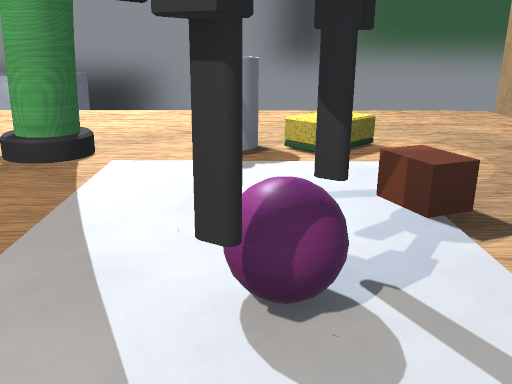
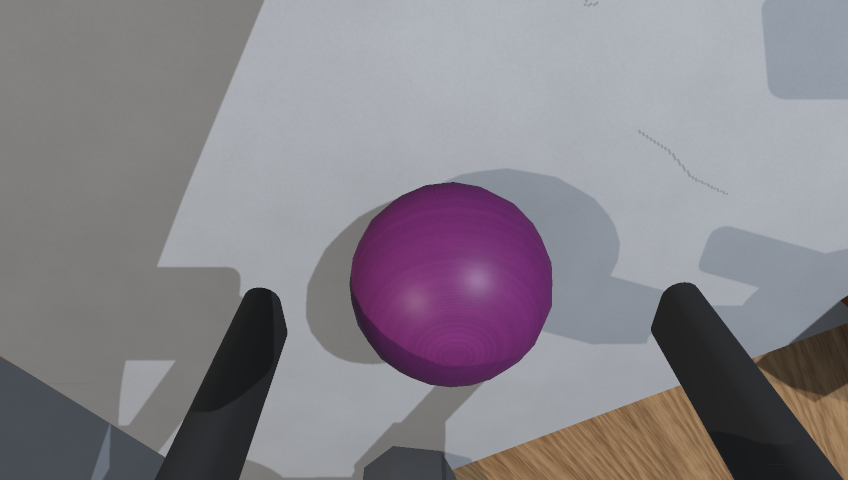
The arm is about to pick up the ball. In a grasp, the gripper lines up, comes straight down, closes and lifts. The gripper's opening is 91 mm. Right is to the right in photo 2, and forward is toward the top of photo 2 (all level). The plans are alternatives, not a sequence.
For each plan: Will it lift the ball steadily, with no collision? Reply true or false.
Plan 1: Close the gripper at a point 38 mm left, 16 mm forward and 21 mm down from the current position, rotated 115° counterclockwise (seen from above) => false
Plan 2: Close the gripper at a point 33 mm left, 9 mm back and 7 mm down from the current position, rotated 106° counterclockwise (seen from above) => false
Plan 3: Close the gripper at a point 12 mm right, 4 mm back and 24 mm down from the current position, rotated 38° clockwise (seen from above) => true
